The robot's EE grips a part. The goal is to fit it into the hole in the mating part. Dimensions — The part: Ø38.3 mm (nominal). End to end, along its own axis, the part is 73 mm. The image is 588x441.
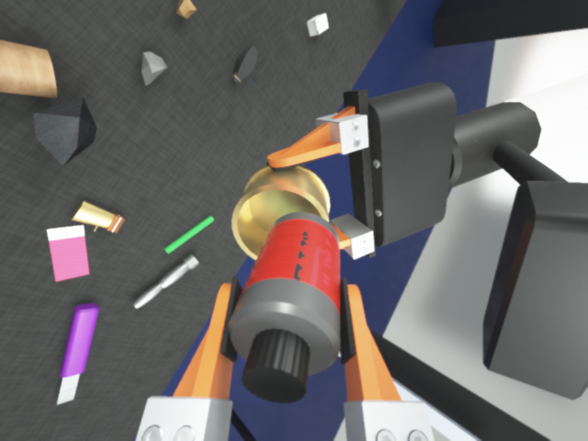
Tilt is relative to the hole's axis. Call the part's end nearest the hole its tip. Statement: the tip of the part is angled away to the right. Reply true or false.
true
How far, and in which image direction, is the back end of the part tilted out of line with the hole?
4° to the left
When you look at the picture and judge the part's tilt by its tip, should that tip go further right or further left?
The tip should go further left.
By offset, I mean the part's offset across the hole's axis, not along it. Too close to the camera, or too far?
Too far.
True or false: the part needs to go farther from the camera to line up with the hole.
False
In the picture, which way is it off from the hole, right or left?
right
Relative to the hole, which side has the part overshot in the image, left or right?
Right
